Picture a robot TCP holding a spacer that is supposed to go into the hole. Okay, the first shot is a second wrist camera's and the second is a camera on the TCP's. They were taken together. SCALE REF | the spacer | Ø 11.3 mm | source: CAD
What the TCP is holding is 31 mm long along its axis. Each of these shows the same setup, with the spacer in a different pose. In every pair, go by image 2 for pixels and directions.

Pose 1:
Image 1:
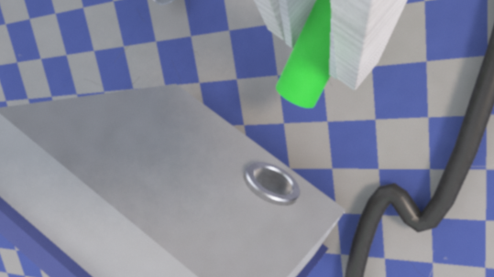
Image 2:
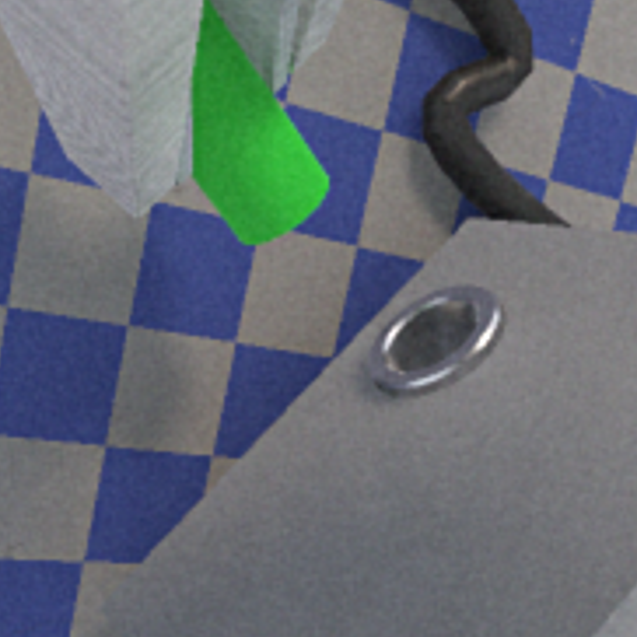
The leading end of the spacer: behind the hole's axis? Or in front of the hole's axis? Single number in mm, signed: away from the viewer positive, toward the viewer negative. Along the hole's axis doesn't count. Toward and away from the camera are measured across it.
-2.8
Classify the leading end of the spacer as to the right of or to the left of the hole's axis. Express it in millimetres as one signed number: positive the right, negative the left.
-5.5
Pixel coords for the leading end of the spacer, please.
(282, 208)
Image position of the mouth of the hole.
(429, 333)
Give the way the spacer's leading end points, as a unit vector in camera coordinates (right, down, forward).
[0.58, 0.65, 0.50]

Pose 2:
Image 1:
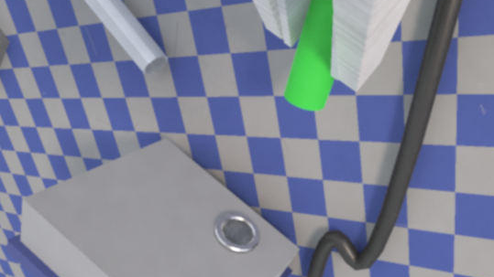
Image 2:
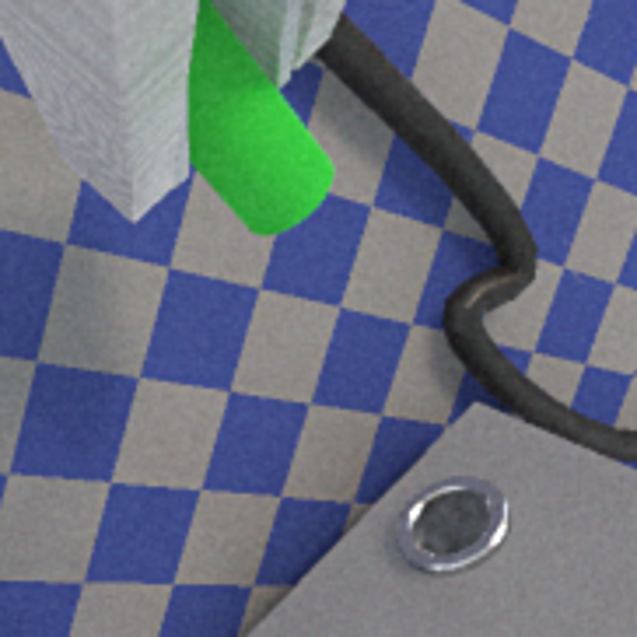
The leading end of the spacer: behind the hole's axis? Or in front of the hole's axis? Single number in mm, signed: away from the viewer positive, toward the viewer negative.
-5.2
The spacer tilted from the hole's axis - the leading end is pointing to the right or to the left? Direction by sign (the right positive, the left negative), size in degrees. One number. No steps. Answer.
9
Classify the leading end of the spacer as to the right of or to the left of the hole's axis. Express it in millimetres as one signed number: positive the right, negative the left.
2.5
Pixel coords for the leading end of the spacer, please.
(288, 194)
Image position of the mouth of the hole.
(449, 519)
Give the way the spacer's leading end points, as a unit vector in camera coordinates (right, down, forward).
[0.60, 0.52, 0.61]

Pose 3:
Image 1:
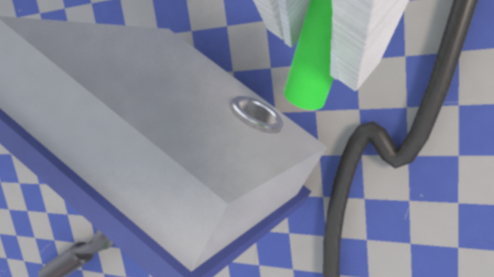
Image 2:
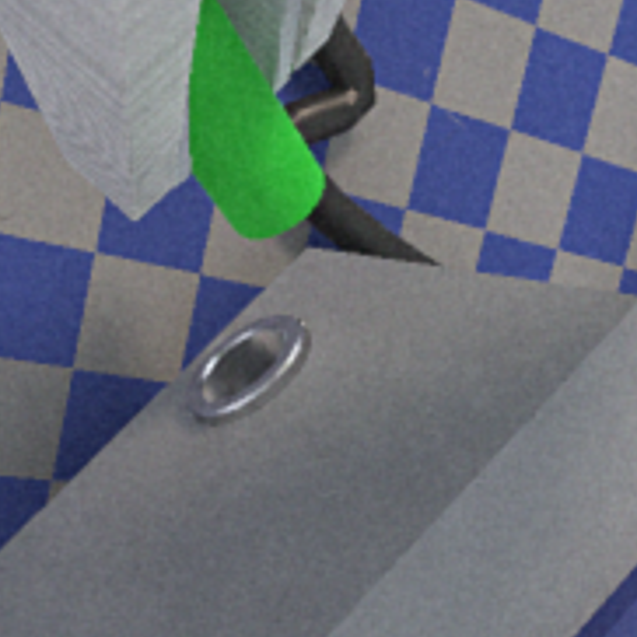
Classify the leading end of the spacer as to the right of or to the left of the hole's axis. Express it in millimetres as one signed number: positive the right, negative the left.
14.3
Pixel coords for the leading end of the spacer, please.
(276, 198)
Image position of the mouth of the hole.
(241, 362)
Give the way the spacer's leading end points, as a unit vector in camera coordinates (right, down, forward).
[0.51, 0.52, 0.68]

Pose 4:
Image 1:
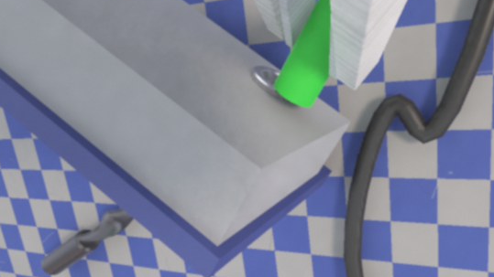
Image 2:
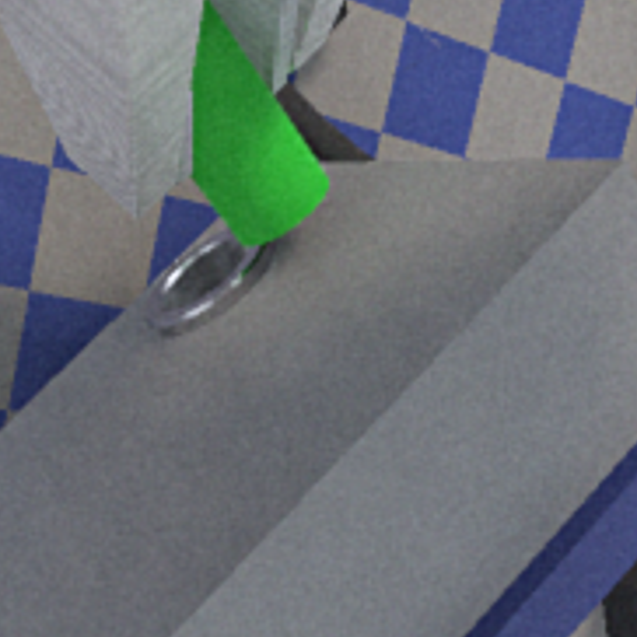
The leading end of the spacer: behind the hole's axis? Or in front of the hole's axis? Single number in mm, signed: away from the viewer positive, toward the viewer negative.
-6.1
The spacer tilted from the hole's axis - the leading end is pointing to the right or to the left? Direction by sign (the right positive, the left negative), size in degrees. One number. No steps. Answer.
0
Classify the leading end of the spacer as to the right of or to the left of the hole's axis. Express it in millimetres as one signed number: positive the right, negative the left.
10.9
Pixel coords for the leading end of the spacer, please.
(283, 210)
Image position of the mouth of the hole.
(203, 271)
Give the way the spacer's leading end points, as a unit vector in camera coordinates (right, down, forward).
[0.58, 0.68, 0.45]

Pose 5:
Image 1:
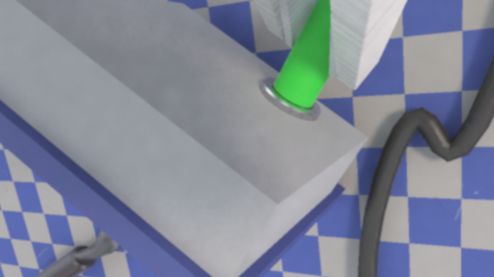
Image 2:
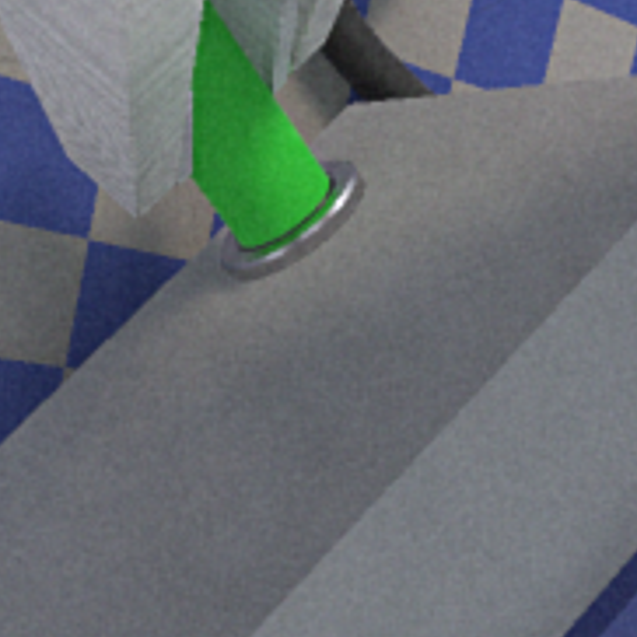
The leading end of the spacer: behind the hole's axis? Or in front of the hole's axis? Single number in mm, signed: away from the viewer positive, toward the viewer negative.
0.0
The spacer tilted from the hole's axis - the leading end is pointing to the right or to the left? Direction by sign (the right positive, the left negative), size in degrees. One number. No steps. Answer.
0
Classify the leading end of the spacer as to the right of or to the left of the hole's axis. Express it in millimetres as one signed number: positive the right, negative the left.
0.0
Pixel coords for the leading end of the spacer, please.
(283, 210)
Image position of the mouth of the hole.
(283, 211)
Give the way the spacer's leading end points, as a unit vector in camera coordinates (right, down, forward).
[0.58, 0.68, 0.45]
